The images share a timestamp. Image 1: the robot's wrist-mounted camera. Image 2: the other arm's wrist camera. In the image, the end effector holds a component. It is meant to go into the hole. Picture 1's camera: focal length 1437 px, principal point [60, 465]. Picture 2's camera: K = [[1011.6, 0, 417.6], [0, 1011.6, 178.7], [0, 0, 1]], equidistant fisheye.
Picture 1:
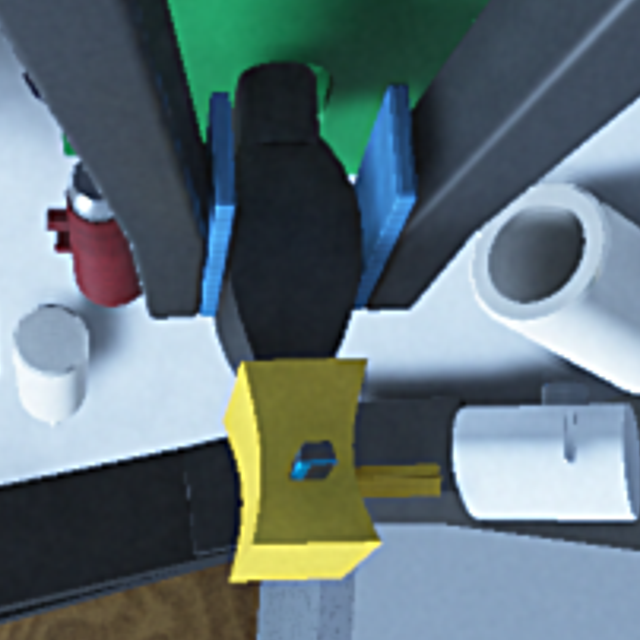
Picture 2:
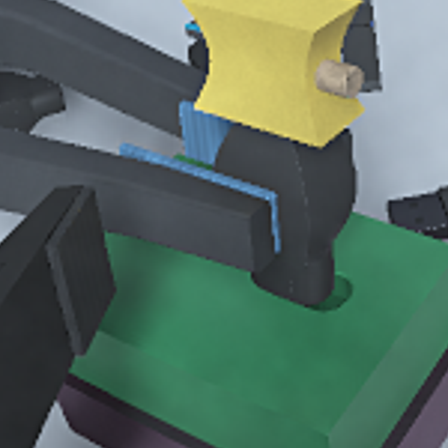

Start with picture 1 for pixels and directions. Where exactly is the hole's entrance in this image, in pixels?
[284, 97]
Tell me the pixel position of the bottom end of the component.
[271, 93]
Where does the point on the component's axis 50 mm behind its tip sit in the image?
[299, 556]
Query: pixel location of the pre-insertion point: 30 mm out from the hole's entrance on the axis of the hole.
[266, 363]
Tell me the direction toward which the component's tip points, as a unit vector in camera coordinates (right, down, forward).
[-0.02, -0.98, 0.22]
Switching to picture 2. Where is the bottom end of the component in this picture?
[292, 283]
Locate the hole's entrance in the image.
[308, 283]
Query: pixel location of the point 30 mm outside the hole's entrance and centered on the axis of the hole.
[284, 140]
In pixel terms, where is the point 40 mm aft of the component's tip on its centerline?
[275, 67]
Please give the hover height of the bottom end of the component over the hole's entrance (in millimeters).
0.7 mm
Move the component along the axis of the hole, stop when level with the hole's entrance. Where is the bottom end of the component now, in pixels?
[293, 285]
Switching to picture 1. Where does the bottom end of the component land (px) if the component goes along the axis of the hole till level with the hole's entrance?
[272, 88]
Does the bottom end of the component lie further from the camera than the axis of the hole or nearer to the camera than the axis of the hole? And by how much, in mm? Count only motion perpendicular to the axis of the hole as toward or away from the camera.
nearer, 2.0 mm
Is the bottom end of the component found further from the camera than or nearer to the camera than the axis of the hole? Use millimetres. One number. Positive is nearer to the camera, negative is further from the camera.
2.0
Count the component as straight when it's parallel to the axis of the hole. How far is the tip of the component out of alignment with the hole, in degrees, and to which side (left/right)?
7 degrees, left
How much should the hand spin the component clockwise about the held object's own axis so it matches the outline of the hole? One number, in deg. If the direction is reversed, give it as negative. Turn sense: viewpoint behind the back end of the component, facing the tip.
-1
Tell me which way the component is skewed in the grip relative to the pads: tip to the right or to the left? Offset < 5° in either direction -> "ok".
ok
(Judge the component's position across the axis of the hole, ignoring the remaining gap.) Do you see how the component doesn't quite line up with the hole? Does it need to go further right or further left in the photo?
It needs to go further right.
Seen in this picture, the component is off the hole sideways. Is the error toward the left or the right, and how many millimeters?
Toward the left, 1.4 mm
